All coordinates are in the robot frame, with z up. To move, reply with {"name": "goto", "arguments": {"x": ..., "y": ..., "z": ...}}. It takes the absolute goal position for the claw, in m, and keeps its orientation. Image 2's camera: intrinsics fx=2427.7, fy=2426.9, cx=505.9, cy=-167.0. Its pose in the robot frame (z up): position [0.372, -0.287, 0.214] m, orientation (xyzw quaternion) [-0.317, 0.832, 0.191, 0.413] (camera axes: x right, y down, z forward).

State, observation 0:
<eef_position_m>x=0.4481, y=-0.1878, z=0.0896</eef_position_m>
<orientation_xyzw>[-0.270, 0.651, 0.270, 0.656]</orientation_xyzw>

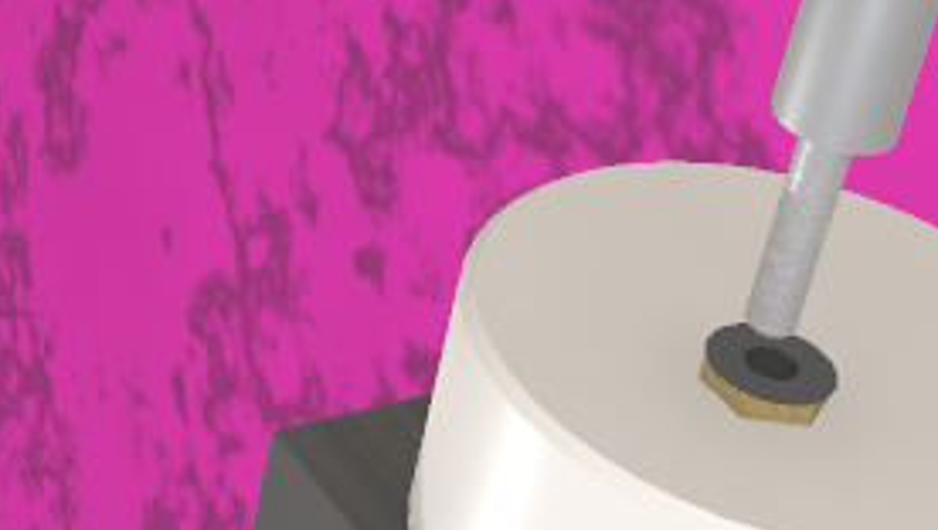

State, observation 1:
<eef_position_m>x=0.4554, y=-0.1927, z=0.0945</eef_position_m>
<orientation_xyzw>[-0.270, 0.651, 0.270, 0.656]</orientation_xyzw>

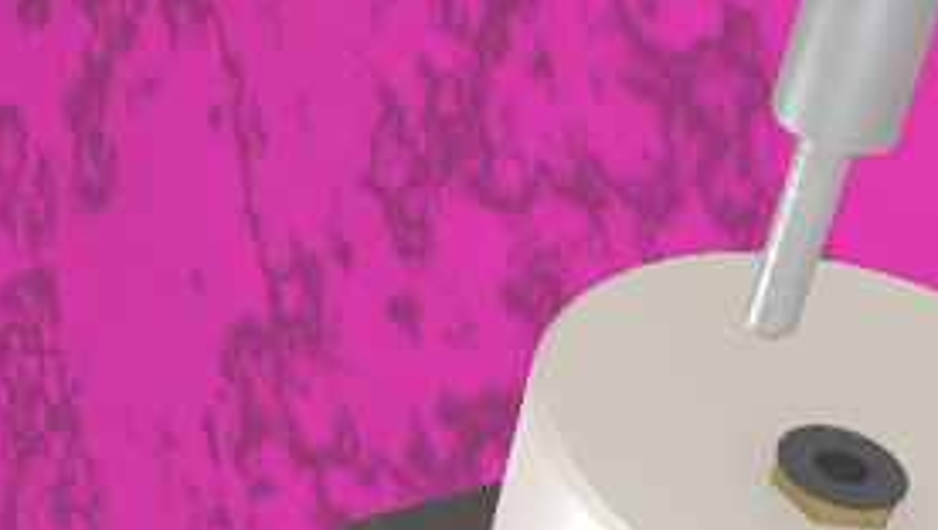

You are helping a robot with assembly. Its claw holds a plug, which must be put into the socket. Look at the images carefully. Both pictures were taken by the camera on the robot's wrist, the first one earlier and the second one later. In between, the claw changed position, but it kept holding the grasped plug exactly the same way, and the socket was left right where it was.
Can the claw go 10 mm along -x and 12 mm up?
{"name": "goto", "arguments": {"x": 0.4454, "y": -0.1927, "z": 0.1065}}
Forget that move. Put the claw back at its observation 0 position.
{"name": "goto", "arguments": {"x": 0.4481, "y": -0.1878, "z": 0.0896}}
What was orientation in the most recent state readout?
[-0.270, 0.651, 0.270, 0.656]
